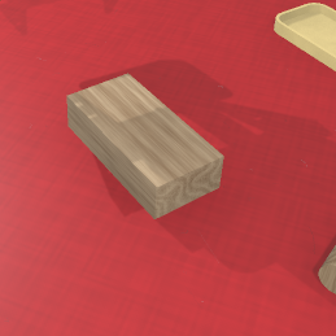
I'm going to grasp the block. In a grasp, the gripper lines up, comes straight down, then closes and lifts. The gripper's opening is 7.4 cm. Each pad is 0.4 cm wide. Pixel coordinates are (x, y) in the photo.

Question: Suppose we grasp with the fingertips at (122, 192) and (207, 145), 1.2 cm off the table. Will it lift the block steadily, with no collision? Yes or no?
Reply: Yes
